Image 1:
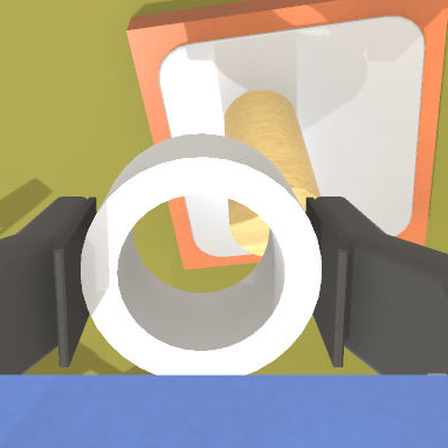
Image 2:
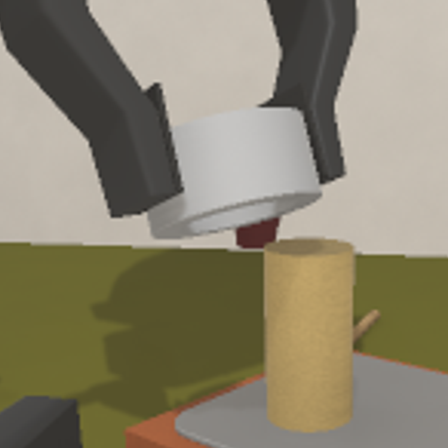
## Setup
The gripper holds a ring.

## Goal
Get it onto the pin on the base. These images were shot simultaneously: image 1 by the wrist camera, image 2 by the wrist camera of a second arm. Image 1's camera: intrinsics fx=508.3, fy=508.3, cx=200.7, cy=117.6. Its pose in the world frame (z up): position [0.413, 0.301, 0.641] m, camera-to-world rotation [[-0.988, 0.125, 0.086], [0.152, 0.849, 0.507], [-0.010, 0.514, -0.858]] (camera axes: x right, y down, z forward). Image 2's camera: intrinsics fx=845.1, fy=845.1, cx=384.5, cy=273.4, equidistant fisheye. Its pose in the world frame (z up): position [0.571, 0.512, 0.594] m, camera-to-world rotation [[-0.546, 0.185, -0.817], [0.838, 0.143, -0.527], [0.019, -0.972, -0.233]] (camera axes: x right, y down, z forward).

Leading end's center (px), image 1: (201, 229)
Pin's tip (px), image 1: (277, 222)
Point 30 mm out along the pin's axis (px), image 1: (297, 335)
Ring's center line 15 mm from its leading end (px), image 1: (201, 260)
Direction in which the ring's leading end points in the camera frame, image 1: [0.00, -0.17, 0.99]
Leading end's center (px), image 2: (237, 217)
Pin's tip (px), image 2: (308, 246)
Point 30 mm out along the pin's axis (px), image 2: (309, 126)
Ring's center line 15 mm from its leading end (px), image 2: (223, 157)
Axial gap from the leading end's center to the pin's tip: 9 mm
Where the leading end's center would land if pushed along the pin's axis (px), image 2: (238, 253)
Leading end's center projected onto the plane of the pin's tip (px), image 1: (201, 202)
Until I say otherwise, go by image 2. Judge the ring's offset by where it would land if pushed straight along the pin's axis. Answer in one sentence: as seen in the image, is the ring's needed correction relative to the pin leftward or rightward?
Its needed correction is rightward.
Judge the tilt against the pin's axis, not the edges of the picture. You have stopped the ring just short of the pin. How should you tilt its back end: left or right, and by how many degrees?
Right, 13.3°
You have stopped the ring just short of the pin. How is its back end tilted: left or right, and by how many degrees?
Left, 13.3°
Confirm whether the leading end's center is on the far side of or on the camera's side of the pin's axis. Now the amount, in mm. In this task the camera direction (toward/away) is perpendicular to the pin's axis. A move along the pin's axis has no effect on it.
Camera's side, 7 mm
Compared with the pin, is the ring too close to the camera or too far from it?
Too close
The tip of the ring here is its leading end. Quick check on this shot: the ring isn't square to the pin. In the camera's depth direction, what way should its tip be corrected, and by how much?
Away from the camera, 16.8°
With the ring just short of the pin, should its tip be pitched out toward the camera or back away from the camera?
Back away from the camera
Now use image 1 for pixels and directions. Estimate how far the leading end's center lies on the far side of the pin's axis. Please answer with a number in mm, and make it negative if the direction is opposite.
-8
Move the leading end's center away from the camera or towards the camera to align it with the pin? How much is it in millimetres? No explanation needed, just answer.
Away, 8 mm
